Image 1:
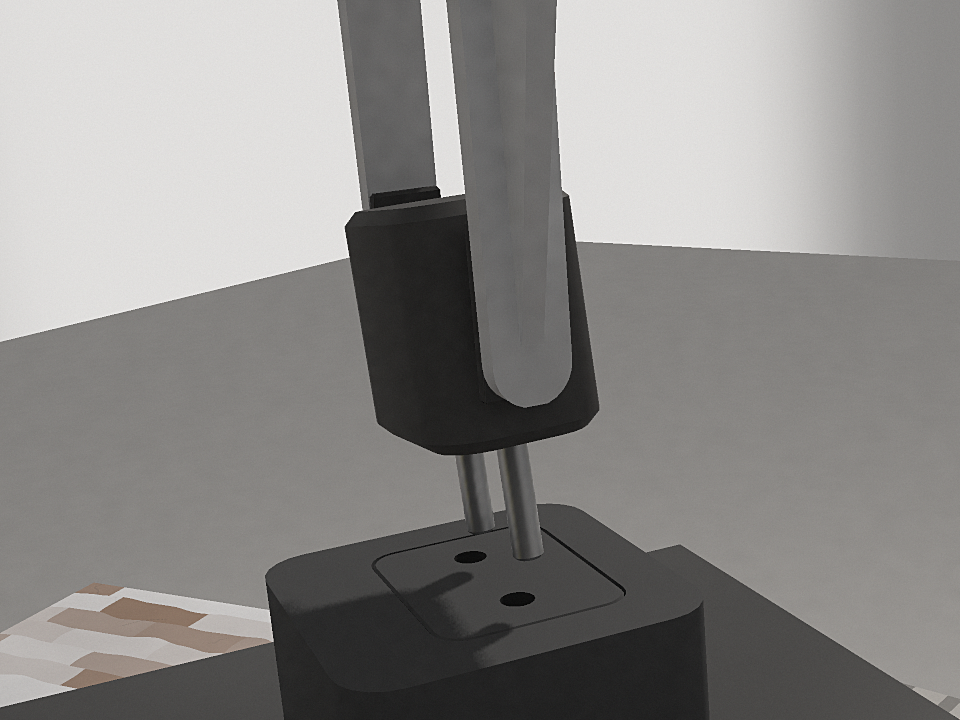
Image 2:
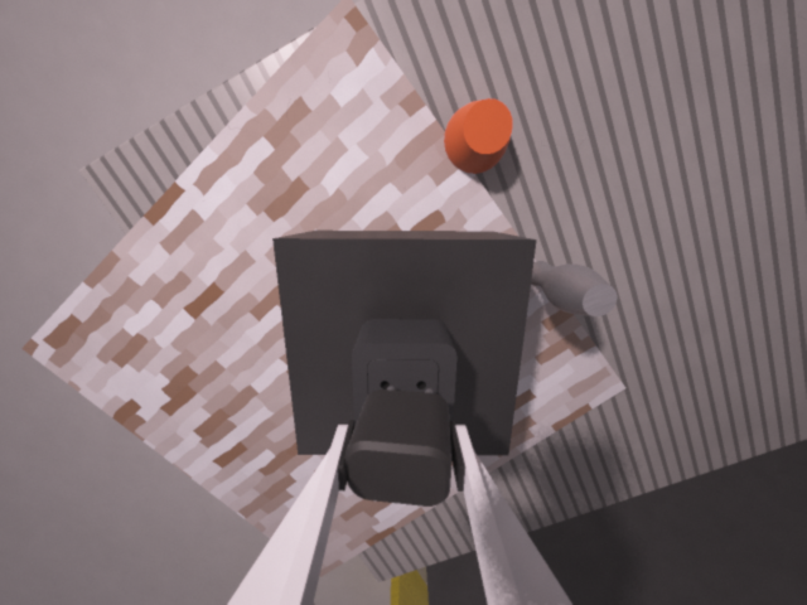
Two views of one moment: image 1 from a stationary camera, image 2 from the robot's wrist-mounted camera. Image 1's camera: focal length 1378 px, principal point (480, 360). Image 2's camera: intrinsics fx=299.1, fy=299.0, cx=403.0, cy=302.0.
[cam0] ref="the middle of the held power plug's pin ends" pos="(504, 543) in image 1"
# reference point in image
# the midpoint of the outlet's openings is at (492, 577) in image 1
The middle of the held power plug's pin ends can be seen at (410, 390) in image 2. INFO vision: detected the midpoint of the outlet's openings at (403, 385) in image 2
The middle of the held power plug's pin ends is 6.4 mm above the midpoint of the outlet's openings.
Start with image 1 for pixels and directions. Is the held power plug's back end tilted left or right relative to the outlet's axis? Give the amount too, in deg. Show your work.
Tip at (504, 543)
50 mm back along its center line: (451, 206)
If it were straight, that would be at (473, 206)
The difference has a component of 22.4 px left
At about 7.12 px/mm, that's 22.4 / 7.12 = 3.1 mm
Its back end leans asin(3.1 / 50) = 4° that way, so its tip points right
Final answer: Left, 4°

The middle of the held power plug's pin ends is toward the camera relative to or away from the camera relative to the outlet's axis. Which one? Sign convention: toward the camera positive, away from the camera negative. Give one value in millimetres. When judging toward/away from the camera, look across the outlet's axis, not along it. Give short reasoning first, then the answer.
Image 1: tip at (504, 543), outlet at (492, 577)
Image 2: tip at (410, 390), outlet at (403, 385)
Let g be the gap along the axis, d the offset away from image 1's camera, and s the offset to the right in image 1
s ≈ 2.1 mm
In image 1 it looks 4.7 mm out along the axis: 0.92 g + 0.38 d = 4.7
In image 2 it looks 3.6 mm across the axis (right is positive): -0.94 d + 0.35 s = 3.6
Solving: g = 6.4 mm, d = -3.0 mm
Final answer: 3.0

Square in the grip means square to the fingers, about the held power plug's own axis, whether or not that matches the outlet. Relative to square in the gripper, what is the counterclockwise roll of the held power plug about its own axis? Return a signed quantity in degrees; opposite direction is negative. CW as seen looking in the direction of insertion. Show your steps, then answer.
Across its tip, its midline runs from (491, 547) to (517, 540)
Square in the fingers, that would run from (491, 547) to (517, 540)
So it's rolled about 0°
Final answer: 0

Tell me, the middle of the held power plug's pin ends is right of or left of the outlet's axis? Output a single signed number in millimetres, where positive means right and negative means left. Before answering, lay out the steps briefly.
Tip at (504, 543), outlet at (492, 577)
Gap along the axis ≈ 6.4 mm
Pushed straight in, it lands at (507, 584)
Its miss has a component of 14.1 px right
Scale that way ≈ 6.69 px/mm
Offset = 14.1 / 6.69 = 2.1 mm
Final answer: 2.1

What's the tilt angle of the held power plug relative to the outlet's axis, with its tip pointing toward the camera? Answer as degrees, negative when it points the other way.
6

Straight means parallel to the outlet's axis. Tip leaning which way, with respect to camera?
Toward the camera.
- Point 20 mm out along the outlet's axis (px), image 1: (481, 450)
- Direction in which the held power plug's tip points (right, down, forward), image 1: [0.15, 0.98, 0.14]
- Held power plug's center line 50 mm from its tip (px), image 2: (397, 476)
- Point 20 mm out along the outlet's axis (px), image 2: (403, 409)
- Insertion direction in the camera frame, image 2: [0.00, -0.28, 0.96]
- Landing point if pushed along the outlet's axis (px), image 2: (410, 383)
